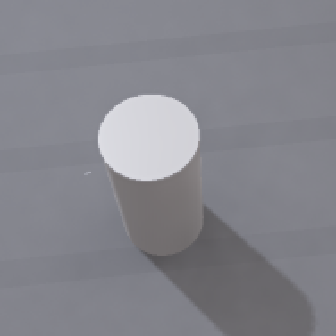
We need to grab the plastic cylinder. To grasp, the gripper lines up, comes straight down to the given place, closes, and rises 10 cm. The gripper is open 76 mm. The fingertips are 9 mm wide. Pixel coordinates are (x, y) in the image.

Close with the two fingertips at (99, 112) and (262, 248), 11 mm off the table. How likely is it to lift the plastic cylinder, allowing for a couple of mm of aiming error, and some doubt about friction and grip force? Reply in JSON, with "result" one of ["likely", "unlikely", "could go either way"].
{"result": "could go either way"}
